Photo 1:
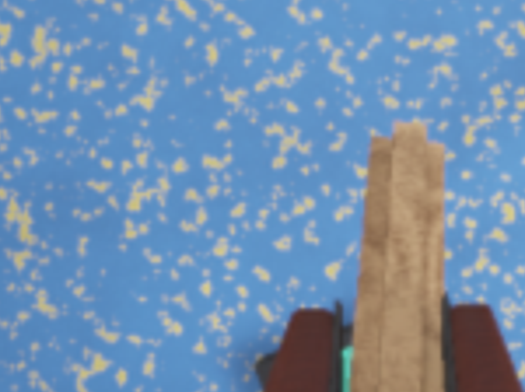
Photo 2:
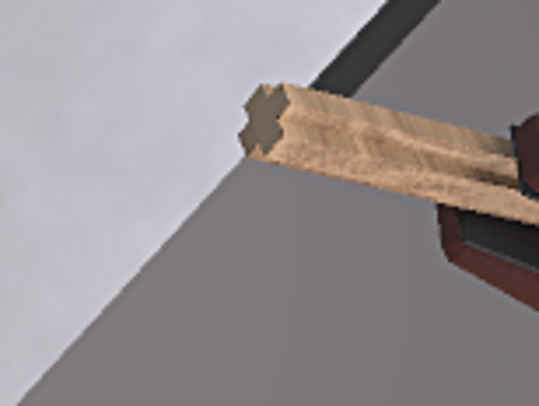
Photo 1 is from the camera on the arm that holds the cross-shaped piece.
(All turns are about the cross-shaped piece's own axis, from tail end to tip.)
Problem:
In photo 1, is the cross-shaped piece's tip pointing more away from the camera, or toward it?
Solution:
Away
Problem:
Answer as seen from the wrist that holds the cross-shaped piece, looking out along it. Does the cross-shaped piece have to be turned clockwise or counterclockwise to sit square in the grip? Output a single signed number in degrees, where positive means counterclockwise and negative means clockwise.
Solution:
7
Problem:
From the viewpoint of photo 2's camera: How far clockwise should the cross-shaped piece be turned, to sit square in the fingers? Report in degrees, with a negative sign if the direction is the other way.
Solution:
7
